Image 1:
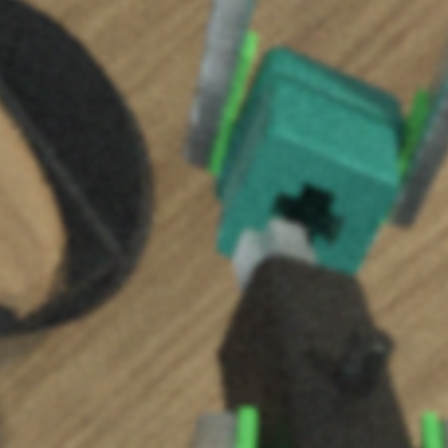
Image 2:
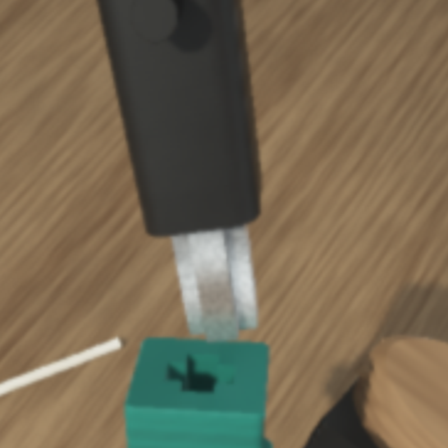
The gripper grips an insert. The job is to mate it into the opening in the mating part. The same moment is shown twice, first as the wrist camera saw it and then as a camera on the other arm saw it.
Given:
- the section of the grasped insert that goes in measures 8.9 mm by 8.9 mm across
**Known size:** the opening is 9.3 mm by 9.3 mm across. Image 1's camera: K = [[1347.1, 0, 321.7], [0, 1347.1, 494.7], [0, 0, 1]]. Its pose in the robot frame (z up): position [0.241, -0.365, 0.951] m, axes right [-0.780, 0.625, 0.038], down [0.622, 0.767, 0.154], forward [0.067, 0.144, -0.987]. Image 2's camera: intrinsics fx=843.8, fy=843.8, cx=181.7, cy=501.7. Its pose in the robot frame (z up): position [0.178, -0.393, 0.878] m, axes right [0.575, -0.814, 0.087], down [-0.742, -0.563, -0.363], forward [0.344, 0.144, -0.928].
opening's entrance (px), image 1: (306, 219)
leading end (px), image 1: (273, 252)
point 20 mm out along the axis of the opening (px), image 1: (303, 295)
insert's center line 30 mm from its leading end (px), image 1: (305, 394)
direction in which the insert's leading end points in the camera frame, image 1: [-0.14, -0.64, 0.76]
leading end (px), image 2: (224, 324)
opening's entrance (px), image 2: (200, 372)
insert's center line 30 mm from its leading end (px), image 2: (186, 83)
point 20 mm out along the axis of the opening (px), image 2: (200, 230)
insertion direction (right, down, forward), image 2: [0.01, 0.75, 0.66]
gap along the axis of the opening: 6 mm
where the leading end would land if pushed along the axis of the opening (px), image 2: (223, 361)
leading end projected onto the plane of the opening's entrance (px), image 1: (274, 231)
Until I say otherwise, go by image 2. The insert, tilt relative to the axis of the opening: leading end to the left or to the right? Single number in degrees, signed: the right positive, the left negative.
9
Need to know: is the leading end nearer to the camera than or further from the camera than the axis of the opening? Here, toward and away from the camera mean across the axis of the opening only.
further
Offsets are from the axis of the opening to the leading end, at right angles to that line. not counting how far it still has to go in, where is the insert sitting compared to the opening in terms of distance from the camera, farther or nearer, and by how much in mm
farther, 3 mm
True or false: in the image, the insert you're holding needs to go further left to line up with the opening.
True
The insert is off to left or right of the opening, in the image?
Right
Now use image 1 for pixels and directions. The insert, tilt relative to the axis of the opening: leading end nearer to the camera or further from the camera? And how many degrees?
nearer, 3 deg
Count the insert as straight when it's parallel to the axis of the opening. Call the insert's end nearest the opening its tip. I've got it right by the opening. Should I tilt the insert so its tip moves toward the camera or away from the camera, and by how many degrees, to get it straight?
Tip away from the camera, 3°
